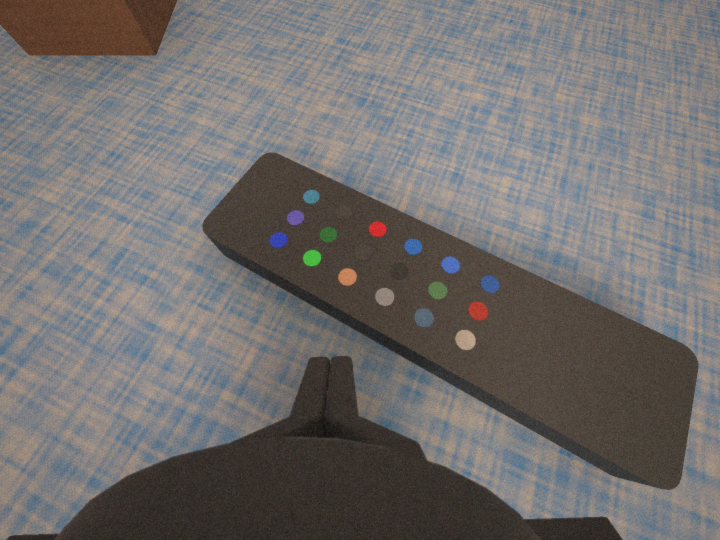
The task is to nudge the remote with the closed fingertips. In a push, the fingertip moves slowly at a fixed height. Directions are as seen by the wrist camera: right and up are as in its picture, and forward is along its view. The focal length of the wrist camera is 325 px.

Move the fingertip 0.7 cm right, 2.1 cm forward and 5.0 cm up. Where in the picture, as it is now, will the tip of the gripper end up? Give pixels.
[352, 247]

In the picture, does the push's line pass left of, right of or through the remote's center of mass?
Left of it

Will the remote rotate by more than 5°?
Yes
